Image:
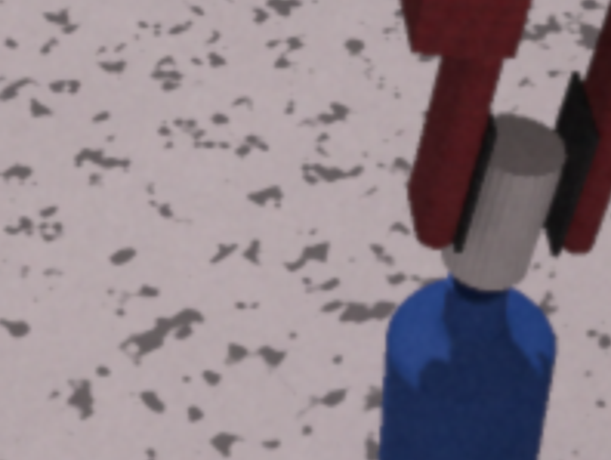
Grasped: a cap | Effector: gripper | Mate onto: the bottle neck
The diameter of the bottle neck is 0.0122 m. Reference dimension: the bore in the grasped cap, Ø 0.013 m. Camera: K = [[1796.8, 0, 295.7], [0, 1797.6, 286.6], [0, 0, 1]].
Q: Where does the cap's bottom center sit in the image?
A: (484, 258)

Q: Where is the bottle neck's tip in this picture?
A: (478, 281)

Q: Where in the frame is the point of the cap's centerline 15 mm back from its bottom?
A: (502, 200)

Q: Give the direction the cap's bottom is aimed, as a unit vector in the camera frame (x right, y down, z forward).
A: [-0.14, 0.69, 0.71]

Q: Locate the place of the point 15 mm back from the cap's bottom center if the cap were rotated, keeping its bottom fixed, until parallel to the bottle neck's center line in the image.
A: (491, 202)

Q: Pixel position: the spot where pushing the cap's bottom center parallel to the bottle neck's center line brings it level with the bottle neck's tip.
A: (480, 295)

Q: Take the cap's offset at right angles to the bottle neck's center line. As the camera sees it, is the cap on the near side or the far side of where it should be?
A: the near side

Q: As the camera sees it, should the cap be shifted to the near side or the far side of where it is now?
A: the far side

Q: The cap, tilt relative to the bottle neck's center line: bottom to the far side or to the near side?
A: Near side

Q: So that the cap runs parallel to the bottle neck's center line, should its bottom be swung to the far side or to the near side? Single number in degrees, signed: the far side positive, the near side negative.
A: 4

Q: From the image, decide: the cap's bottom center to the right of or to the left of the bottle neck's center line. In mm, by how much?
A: 0.7 mm right

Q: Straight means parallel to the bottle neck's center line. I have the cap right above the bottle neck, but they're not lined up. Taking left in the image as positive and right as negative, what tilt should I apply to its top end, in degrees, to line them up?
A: 8°

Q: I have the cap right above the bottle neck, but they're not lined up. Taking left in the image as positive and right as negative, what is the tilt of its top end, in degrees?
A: -8°
